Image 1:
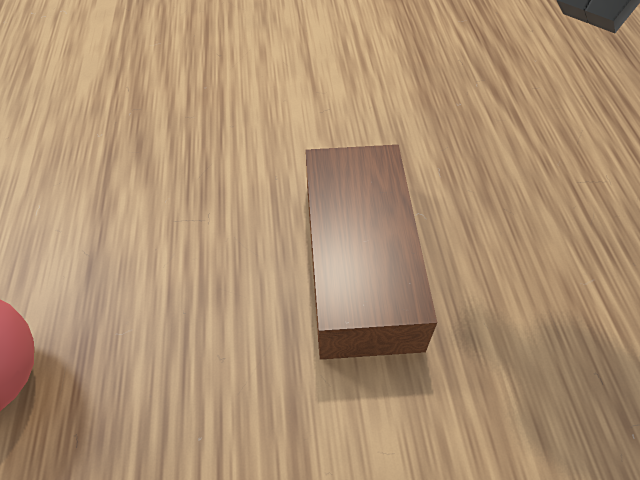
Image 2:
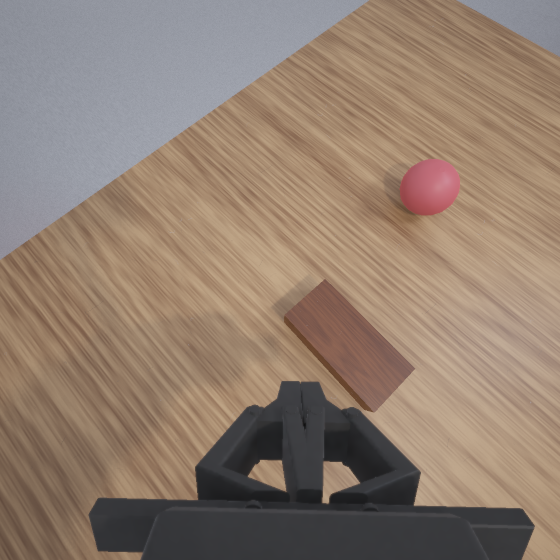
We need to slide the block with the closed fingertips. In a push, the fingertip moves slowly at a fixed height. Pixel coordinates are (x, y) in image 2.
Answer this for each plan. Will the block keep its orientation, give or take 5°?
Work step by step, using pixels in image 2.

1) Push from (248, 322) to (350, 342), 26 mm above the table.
Center of mass: (344, 343)
The line of the push goes through the center of mass.
The fingertip meets that side 53° from head-on, so it slides along it, and the force ends up left of the center of mass.
That turns it clockwise.
Answer: No
